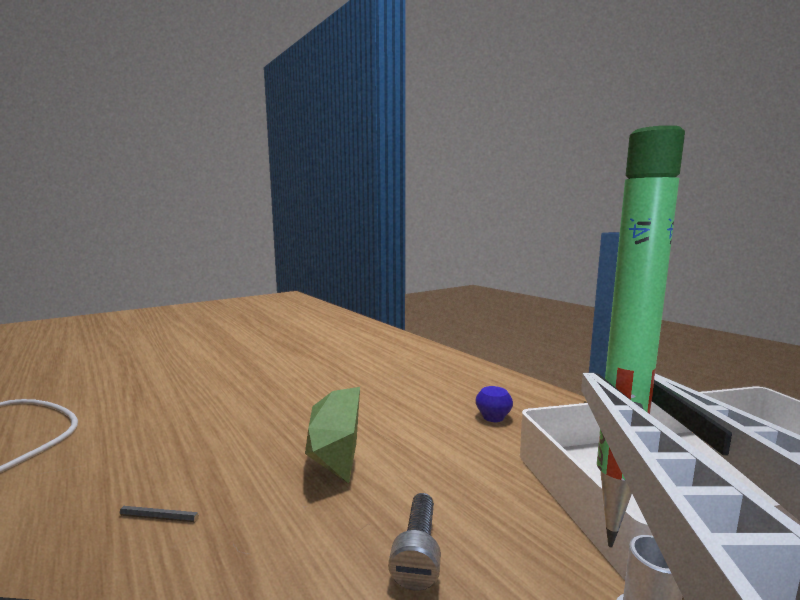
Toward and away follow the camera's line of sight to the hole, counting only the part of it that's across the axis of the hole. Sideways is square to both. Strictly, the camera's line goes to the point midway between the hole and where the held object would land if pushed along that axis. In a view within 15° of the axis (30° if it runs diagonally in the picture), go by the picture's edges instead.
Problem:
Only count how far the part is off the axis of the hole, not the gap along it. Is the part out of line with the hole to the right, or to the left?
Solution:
left
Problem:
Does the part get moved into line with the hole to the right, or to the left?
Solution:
right
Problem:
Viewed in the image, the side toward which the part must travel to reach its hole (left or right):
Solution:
Right
